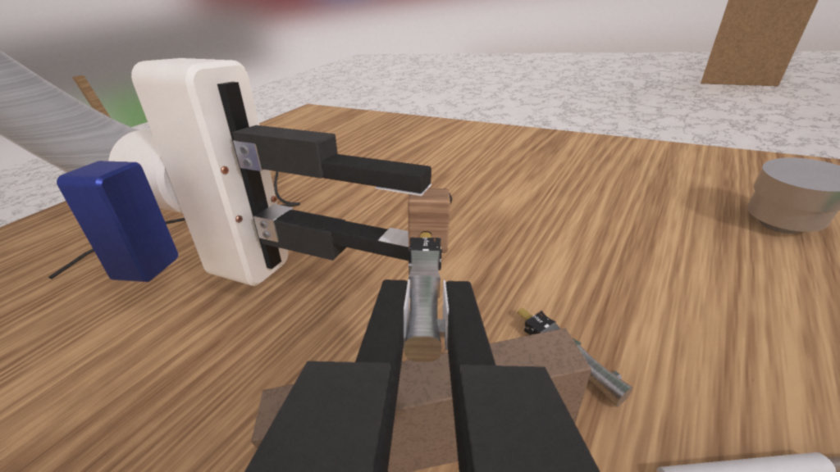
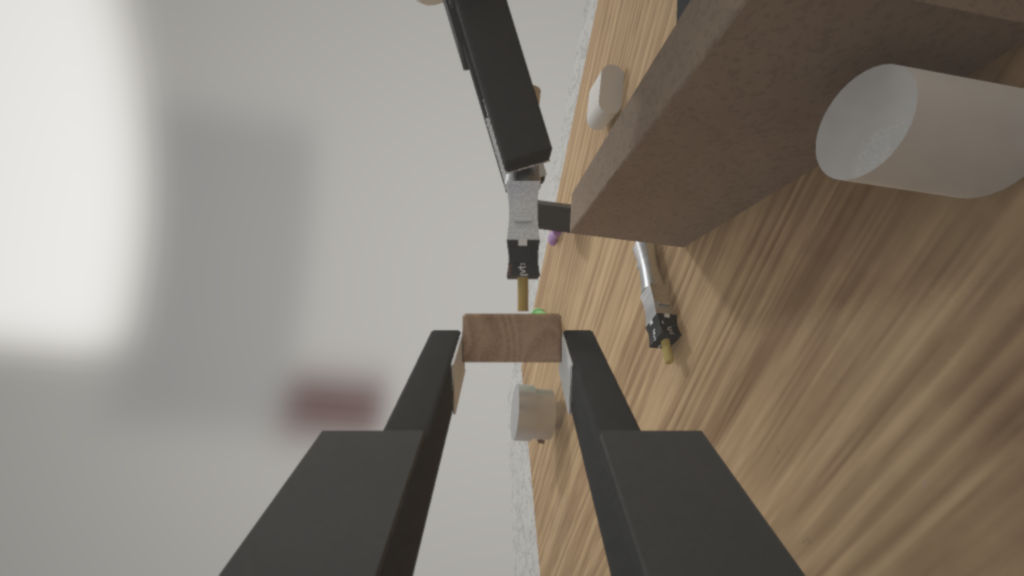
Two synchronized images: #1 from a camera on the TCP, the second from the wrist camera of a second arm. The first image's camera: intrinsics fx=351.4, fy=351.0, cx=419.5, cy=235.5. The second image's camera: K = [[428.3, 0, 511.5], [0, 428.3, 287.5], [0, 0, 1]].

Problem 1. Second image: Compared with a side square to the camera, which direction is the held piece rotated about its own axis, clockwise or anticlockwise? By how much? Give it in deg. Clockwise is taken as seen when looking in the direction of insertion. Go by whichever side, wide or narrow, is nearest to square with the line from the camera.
Unclear from this view: somewhere between 19° clockwise and 9° anticlockwise. I'd look again from closer, or from another side.
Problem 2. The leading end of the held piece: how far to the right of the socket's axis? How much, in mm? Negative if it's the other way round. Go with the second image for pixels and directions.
0
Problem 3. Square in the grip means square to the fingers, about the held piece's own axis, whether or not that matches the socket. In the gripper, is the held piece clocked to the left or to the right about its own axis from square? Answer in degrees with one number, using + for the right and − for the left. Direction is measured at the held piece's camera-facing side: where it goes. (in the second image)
0
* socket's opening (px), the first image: (425, 234)
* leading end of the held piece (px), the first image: (425, 235)
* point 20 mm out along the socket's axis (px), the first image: (425, 255)
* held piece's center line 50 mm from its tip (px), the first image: (424, 295)
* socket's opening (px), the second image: (522, 313)
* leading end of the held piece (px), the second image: (522, 311)
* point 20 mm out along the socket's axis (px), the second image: (522, 256)
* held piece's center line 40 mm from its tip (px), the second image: (522, 199)
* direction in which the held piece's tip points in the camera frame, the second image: [0.00, 1.00, -0.06]
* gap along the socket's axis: 1 mm
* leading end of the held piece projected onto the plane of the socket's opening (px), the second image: (522, 313)
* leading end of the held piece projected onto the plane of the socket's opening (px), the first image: (425, 234)
